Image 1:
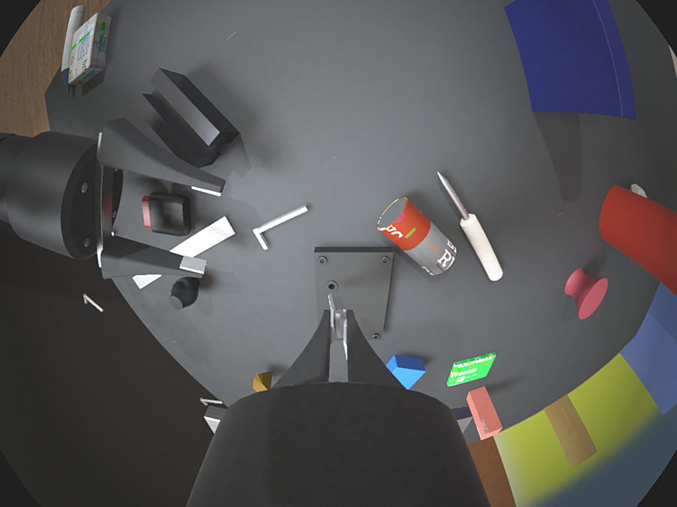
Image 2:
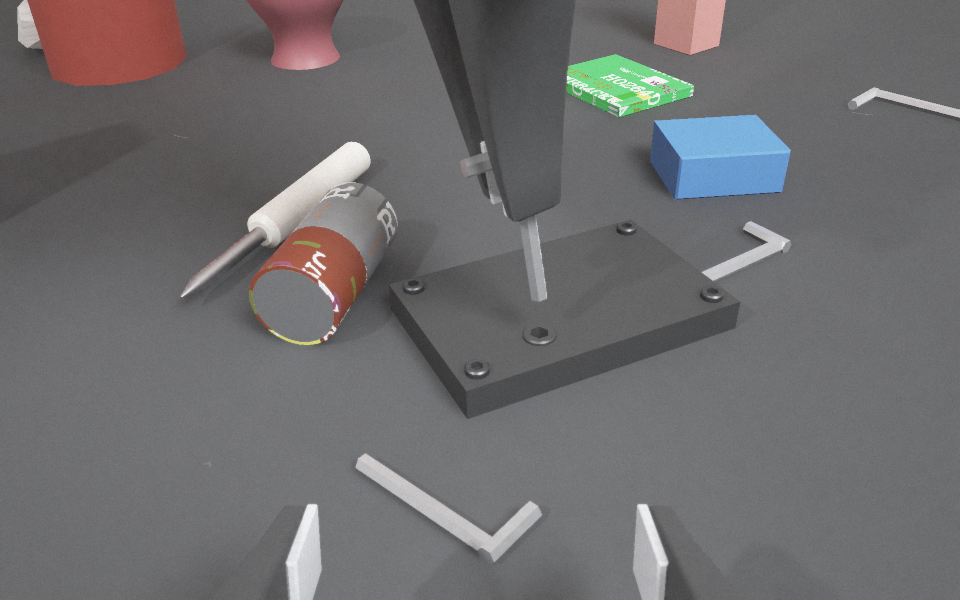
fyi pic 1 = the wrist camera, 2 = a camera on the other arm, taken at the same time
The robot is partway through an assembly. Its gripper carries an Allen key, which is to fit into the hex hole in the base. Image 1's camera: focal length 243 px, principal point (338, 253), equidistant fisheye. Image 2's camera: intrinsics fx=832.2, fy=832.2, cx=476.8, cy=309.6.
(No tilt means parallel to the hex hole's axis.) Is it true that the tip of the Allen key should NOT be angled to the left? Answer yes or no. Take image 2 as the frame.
no

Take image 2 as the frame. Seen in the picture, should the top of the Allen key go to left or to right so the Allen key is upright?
right

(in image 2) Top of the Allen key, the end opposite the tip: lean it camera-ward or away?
Camera-ward

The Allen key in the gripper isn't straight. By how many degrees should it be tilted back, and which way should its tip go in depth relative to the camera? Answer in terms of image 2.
4.1°, tip away from the camera

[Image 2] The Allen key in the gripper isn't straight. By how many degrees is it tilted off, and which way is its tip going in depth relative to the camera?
4.1°, tip toward the camera
